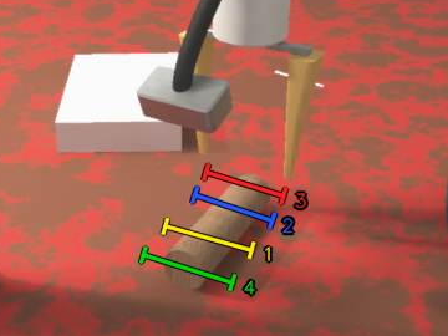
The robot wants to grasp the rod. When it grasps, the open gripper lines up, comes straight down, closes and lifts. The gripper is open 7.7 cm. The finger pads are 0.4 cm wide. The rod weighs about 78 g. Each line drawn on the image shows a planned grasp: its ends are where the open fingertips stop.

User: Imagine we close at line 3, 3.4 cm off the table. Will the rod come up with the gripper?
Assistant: No.
